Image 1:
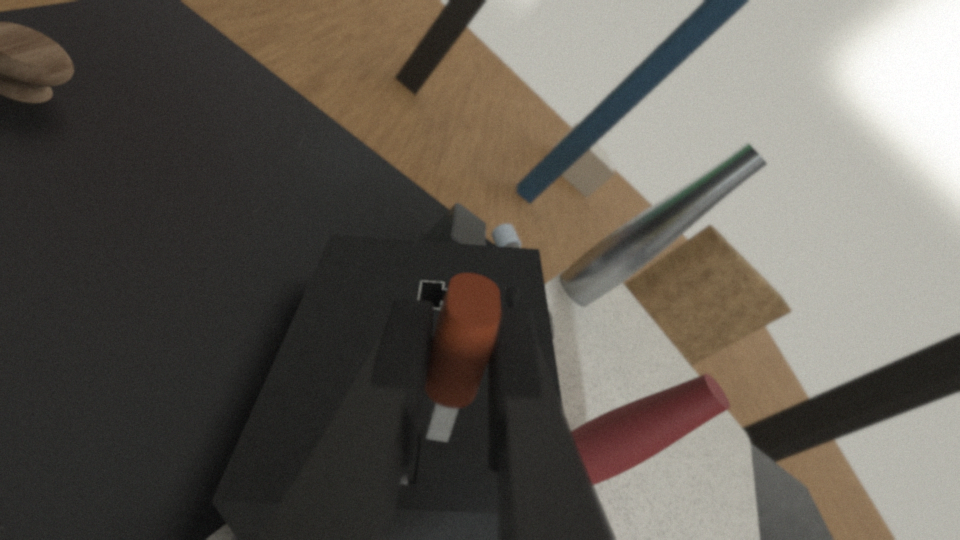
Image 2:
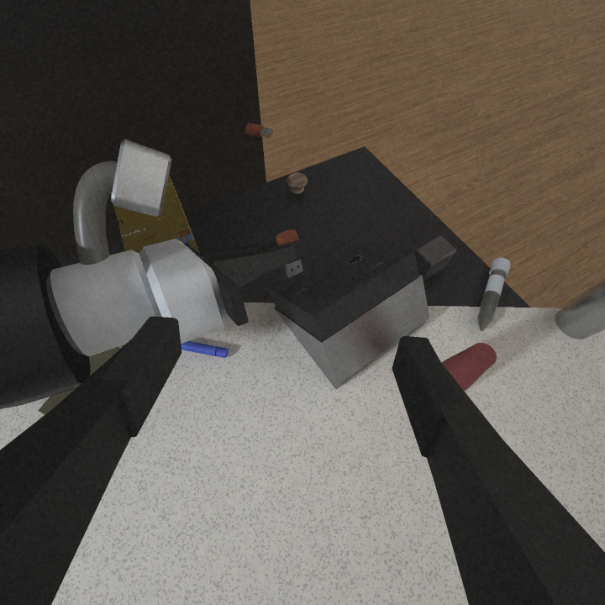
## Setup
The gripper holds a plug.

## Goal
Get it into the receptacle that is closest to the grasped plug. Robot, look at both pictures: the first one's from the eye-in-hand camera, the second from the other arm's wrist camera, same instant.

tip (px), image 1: (439, 415)
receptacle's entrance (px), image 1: (408, 457)
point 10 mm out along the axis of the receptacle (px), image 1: (407, 434)
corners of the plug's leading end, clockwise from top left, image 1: (431, 390), (452, 393), (448, 442), (425, 439)
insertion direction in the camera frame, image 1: [-0.08, 0.76, 0.64]
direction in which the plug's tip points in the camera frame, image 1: [-0.23, 0.79, 0.56]
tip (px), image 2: (295, 273)
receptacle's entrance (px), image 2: (299, 292)
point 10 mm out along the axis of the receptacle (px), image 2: (295, 281)
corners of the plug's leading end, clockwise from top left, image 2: (286, 275), (300, 269), (303, 271), (289, 278)
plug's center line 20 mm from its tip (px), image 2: (289, 249)
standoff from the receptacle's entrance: 18.8 mm
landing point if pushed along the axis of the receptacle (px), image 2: (303, 295)
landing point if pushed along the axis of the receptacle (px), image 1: (437, 460)
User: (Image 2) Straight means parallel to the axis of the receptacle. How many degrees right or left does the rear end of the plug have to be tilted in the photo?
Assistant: 8° left.
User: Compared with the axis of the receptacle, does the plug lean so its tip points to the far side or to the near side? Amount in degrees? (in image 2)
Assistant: 7 degrees to the far side
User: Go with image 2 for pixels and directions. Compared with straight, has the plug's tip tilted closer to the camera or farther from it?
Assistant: Farther from the camera.
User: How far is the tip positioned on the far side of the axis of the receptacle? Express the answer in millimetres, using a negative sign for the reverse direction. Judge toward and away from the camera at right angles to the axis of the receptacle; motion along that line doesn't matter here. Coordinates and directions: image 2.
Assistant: -6.4
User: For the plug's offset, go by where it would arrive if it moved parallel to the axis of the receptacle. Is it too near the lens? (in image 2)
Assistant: Yes
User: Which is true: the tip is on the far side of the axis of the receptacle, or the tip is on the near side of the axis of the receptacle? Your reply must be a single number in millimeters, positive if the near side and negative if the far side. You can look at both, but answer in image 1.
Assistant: 1.1
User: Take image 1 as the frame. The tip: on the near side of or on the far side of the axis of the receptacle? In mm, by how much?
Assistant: 1.1 mm to the near side
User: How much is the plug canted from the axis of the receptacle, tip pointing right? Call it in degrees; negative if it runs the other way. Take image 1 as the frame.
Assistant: -9
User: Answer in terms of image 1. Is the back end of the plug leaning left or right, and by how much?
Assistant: Right, 9°
